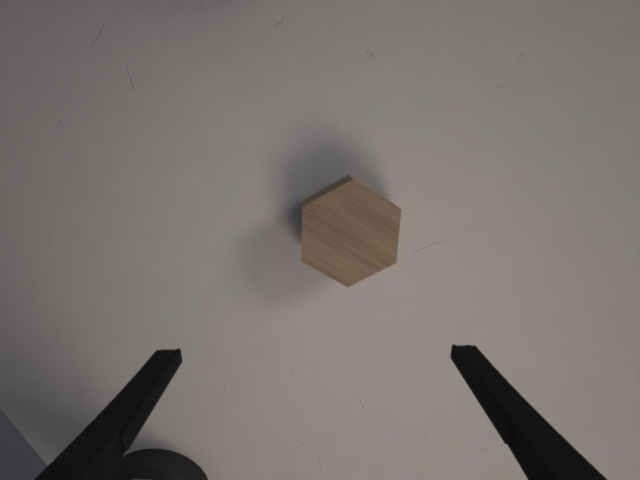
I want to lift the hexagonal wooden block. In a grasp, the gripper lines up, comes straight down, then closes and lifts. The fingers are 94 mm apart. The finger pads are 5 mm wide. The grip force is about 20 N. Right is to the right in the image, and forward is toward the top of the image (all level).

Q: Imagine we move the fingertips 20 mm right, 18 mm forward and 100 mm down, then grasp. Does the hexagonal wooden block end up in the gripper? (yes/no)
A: yes

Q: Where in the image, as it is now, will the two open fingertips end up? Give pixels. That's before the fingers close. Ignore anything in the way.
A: (272, 229) and (420, 228)
